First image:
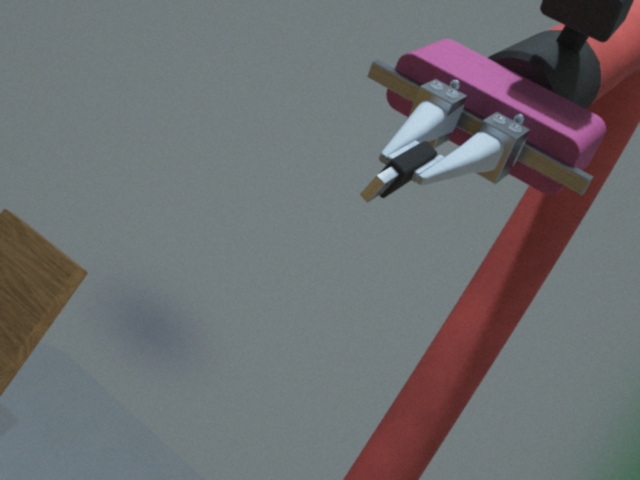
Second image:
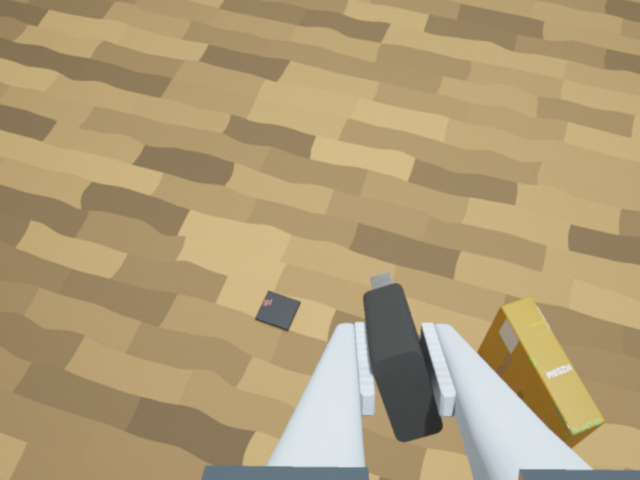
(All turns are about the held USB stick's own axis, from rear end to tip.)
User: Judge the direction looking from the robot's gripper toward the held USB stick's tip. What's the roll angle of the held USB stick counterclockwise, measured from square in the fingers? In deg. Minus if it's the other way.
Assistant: 19
